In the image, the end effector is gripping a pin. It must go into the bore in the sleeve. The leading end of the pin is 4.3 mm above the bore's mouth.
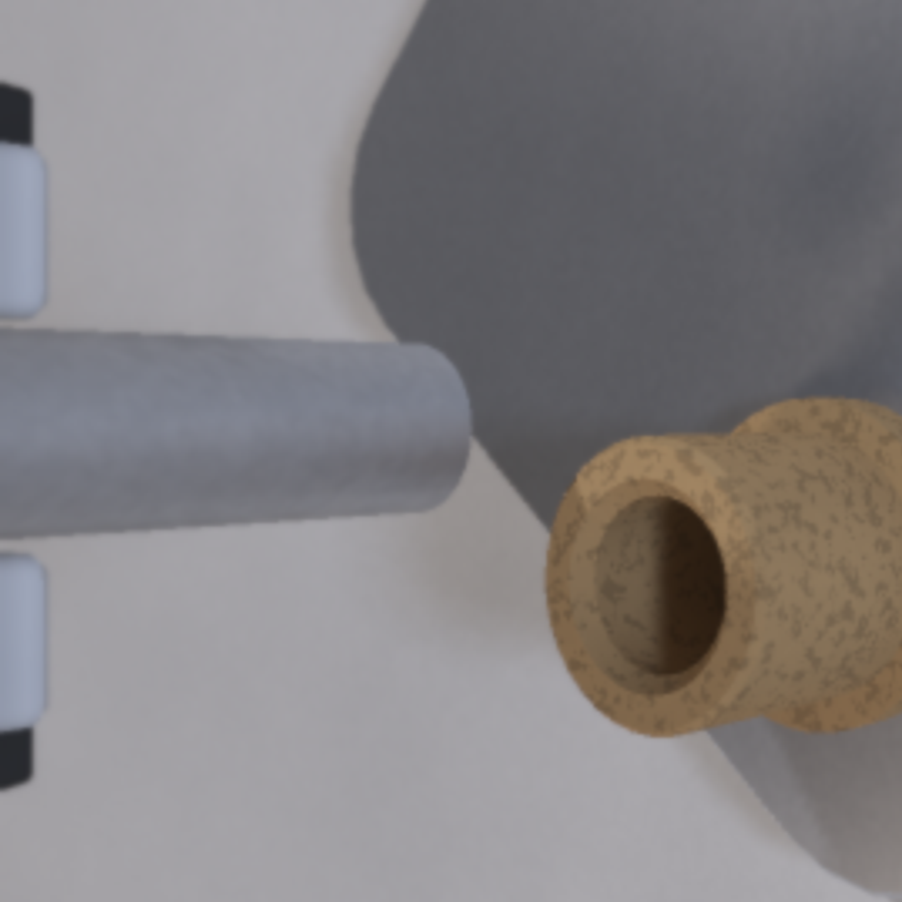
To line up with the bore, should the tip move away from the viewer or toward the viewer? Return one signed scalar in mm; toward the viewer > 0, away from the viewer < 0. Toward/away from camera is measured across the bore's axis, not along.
12

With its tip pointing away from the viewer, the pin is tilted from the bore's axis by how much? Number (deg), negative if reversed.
0
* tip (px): x=414, y=428
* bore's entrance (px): x=645, y=587
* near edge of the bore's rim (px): x=713, y=584
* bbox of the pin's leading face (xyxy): [360, 343, 471, 512]
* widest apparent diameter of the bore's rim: 182 px
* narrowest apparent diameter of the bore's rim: 132 px
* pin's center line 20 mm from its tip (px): x=17, y=433
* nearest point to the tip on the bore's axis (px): x=582, y=595
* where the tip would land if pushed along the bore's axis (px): x=480, y=427
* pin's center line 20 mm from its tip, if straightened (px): x=18, y=434
